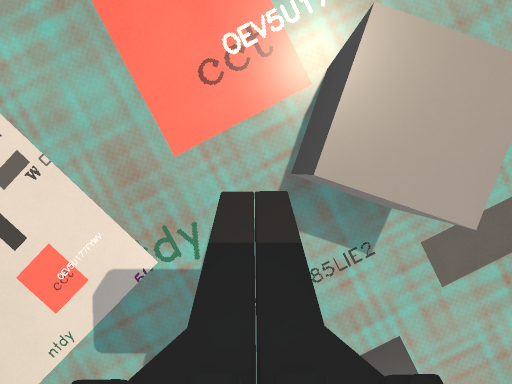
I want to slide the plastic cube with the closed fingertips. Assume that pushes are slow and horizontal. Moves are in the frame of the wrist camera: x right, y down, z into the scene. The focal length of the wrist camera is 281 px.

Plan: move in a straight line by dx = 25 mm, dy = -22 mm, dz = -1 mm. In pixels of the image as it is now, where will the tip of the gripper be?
[345, 146]

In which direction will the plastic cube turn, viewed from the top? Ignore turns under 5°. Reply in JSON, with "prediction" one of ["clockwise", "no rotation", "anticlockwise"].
{"prediction": "clockwise"}
